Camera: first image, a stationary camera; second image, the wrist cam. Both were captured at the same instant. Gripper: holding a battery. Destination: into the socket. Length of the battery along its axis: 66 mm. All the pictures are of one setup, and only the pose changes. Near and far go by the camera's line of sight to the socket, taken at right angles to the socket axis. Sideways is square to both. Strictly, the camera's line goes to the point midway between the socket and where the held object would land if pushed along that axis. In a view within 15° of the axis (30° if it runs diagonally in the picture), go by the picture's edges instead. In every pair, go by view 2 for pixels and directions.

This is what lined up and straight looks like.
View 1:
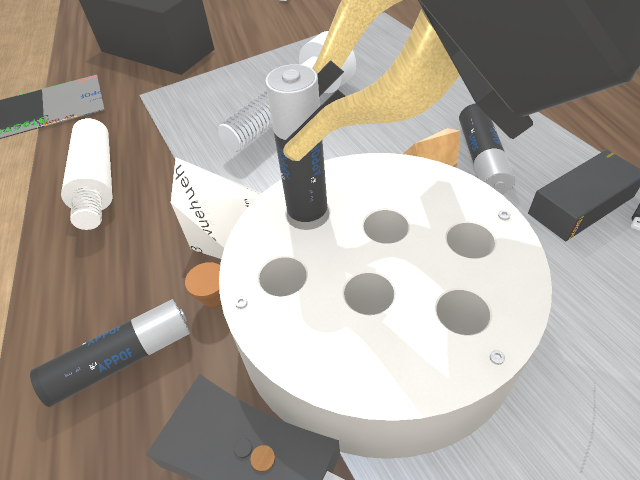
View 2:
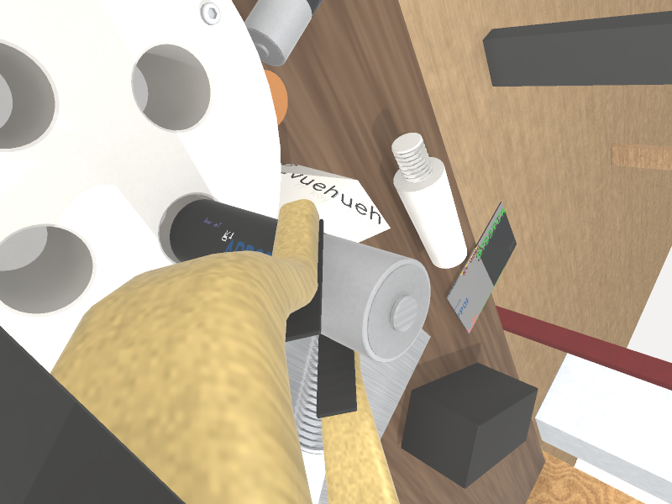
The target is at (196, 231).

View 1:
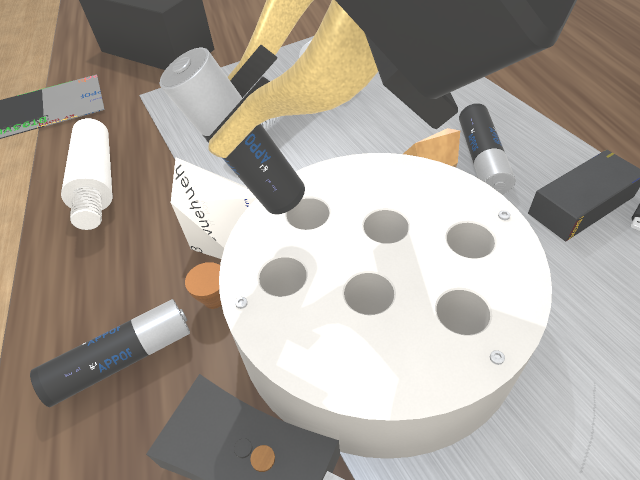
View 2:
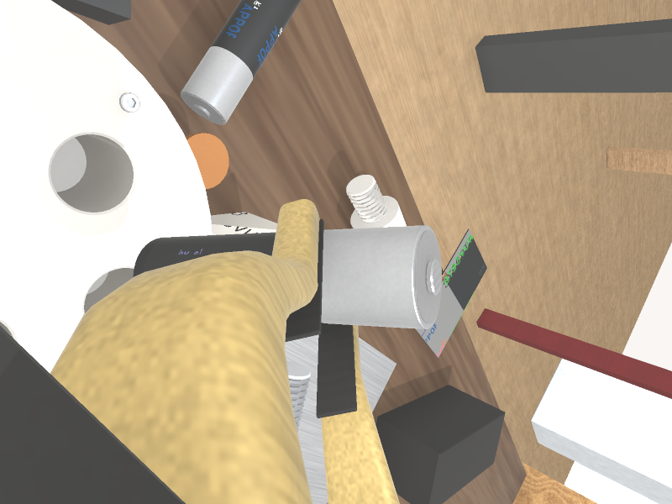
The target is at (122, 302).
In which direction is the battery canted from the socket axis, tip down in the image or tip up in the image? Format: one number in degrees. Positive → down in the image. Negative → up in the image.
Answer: 9
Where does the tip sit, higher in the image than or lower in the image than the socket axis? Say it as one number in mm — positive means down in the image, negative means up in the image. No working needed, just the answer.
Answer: -13.8
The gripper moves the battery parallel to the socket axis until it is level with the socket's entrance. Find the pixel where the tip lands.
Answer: (126, 253)
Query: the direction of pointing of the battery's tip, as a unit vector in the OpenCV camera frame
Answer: [-0.89, 0.02, 0.46]
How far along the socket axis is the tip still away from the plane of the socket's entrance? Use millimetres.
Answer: 23.0 mm

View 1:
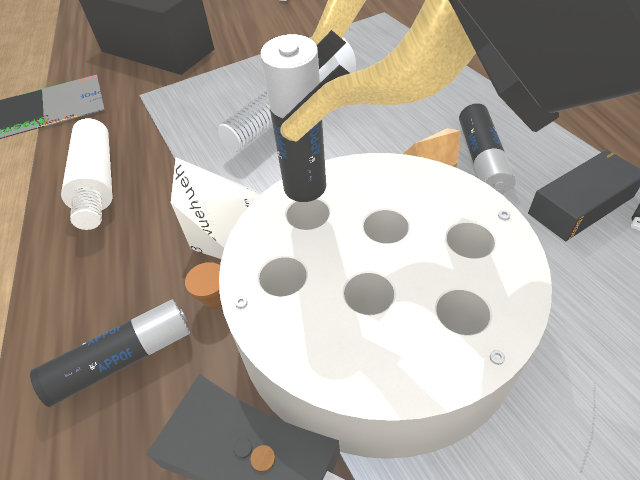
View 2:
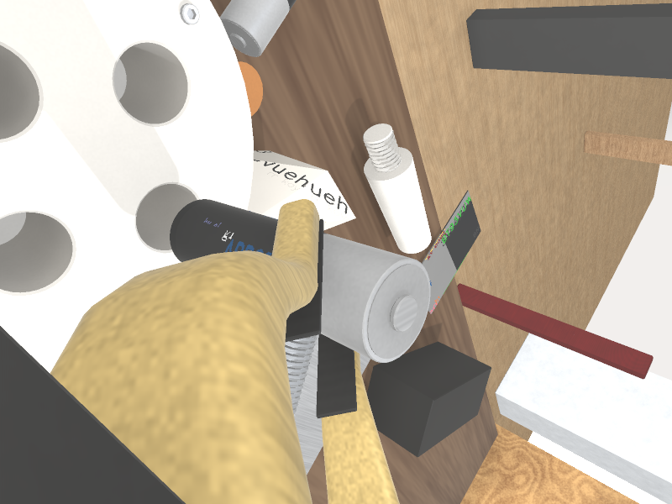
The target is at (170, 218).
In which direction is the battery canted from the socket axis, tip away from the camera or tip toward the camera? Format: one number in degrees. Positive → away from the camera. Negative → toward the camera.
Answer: 4
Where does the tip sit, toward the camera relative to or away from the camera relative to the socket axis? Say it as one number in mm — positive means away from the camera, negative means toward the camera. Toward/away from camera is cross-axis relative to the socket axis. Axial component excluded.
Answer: -0.4
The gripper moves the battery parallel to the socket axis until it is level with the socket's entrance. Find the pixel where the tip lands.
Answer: (169, 217)
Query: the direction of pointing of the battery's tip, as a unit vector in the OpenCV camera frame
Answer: [-0.70, -0.23, 0.67]
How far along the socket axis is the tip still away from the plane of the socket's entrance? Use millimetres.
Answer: 16.8 mm

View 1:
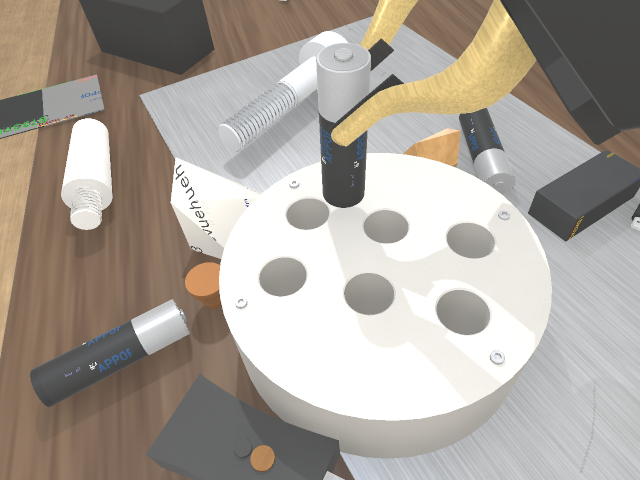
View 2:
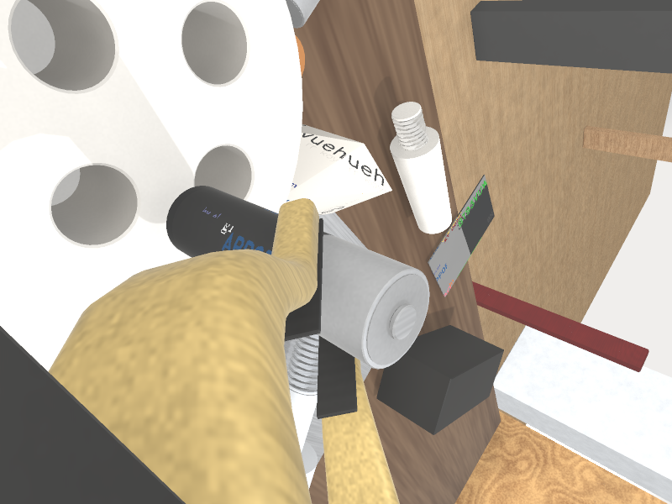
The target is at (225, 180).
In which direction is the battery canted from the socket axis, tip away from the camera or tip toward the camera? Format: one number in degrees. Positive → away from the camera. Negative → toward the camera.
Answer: 2
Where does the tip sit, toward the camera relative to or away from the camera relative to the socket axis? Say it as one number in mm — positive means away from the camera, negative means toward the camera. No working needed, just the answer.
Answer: -10.4
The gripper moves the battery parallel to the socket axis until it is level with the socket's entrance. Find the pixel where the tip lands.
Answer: (178, 209)
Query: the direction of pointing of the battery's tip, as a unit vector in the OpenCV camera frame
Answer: [-0.71, -0.30, 0.64]
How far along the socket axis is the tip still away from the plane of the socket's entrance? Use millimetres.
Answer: 10.3 mm

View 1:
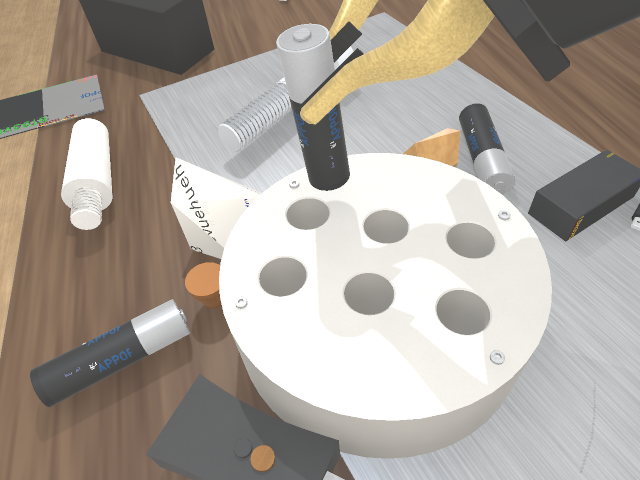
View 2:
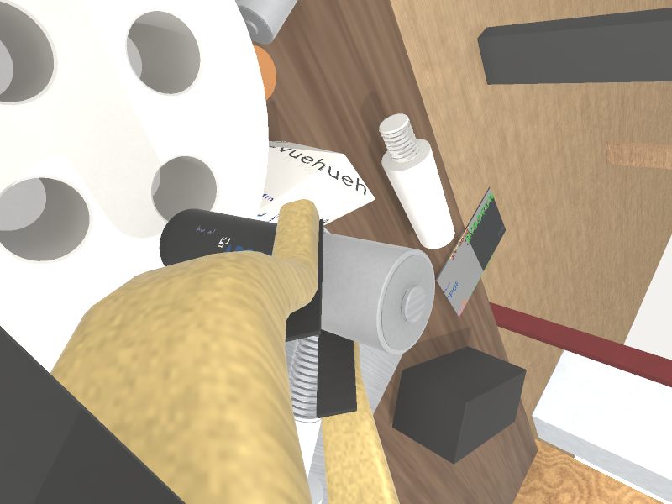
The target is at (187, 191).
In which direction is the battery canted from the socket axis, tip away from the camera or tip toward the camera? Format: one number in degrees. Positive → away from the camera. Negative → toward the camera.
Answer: -3
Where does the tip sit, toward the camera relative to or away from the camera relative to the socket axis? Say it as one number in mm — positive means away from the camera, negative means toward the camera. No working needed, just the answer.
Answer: -1.9
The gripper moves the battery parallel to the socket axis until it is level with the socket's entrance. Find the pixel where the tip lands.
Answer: (165, 232)
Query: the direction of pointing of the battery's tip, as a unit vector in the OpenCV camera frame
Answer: [-0.76, -0.16, 0.63]
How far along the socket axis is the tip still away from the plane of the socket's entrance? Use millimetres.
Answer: 14.6 mm
